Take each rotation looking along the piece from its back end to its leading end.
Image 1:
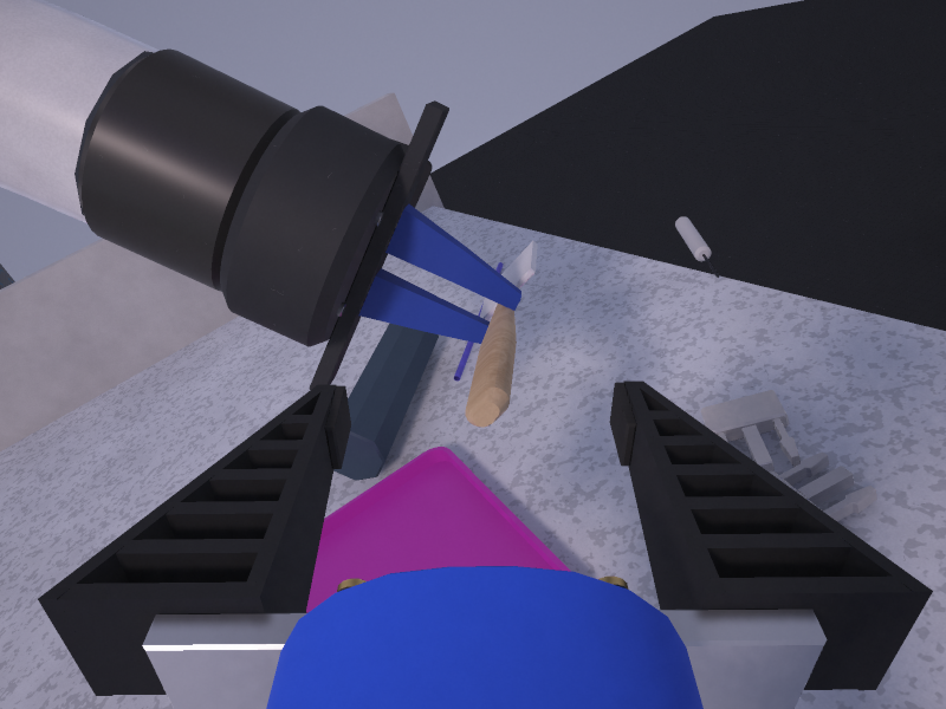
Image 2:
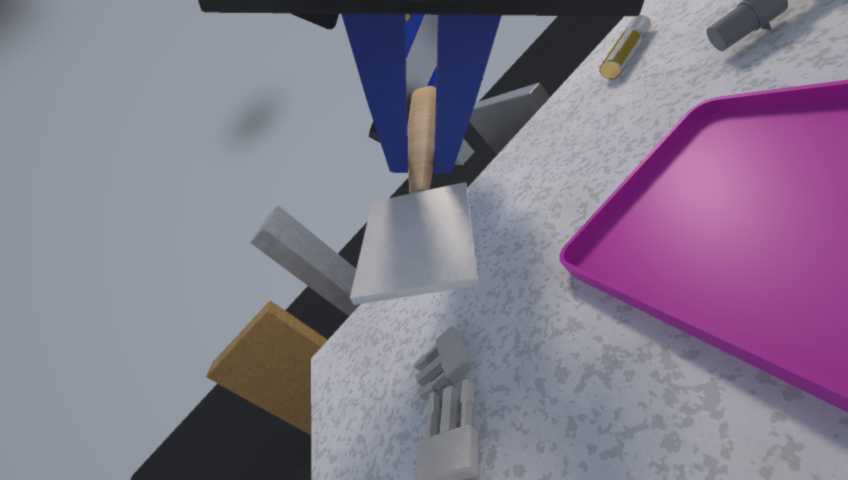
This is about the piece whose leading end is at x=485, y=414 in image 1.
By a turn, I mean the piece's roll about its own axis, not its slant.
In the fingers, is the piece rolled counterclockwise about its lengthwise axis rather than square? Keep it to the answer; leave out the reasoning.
Yes

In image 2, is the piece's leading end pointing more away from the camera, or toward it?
Away

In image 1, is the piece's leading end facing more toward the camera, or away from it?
Toward
